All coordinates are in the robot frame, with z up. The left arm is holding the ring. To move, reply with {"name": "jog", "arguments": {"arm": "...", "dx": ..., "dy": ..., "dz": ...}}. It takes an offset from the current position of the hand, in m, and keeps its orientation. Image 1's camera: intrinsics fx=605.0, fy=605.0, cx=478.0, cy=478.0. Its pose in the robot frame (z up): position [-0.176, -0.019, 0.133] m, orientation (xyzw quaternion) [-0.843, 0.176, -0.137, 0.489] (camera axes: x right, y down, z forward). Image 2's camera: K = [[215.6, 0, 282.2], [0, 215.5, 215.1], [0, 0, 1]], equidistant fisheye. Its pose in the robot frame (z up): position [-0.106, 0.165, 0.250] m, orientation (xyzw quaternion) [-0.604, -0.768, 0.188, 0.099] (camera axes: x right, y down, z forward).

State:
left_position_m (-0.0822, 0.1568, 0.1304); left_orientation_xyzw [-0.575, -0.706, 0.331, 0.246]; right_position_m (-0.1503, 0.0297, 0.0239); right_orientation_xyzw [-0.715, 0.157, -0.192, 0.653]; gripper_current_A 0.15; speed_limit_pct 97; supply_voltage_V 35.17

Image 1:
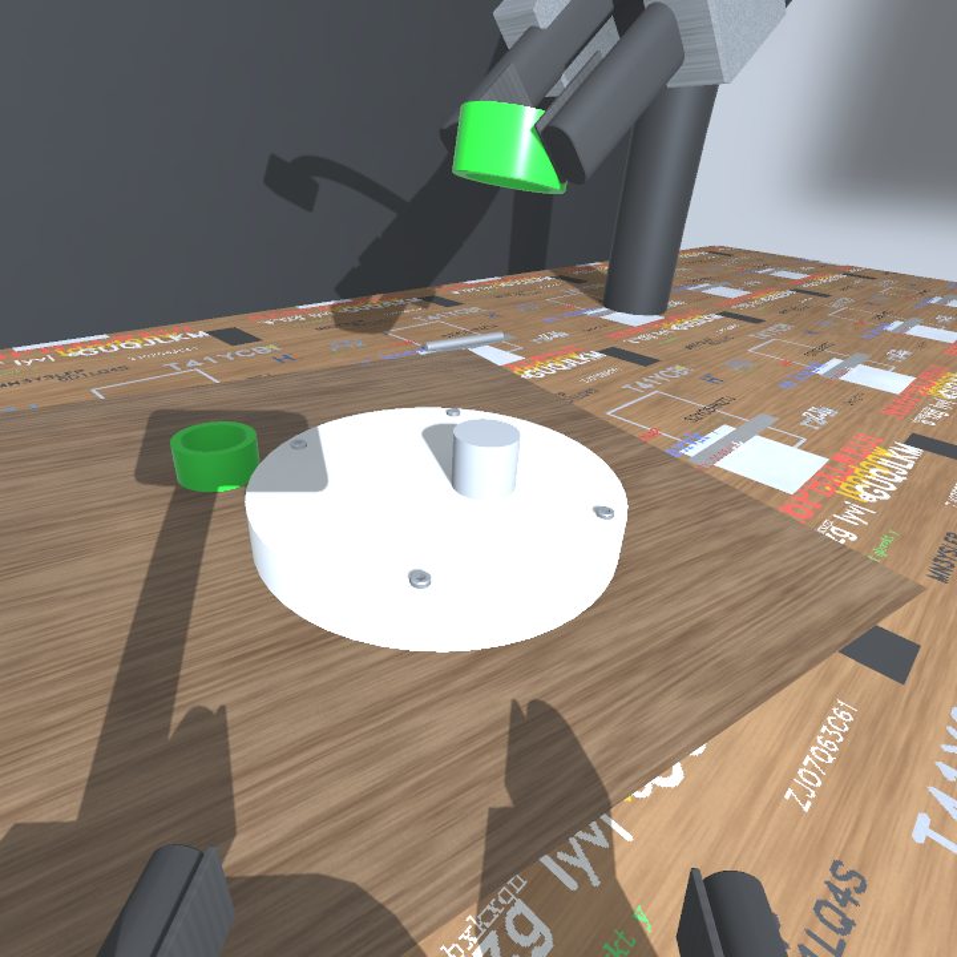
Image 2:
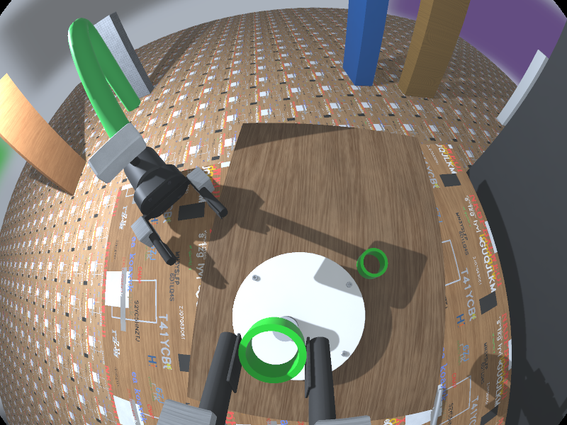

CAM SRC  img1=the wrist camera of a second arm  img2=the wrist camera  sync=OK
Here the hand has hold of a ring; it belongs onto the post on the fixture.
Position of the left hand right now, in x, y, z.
(-0.0822, 0.1568, 0.1304)
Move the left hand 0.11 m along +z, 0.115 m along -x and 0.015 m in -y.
{"name": "jog", "arguments": {"arm": "left", "dx": -0.1150, "dy": -0.0150, "dz": 0.1100}}
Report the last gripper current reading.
0.15 A
